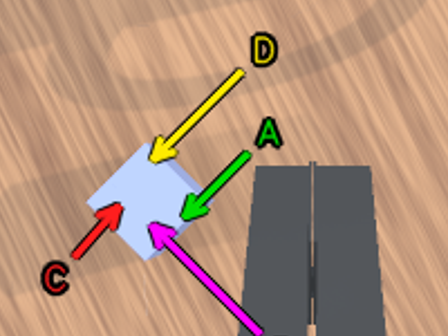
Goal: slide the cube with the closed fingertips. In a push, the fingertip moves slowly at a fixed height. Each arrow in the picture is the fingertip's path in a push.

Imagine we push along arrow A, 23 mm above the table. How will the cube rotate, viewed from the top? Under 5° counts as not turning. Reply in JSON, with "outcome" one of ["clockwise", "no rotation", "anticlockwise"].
{"outcome": "clockwise"}
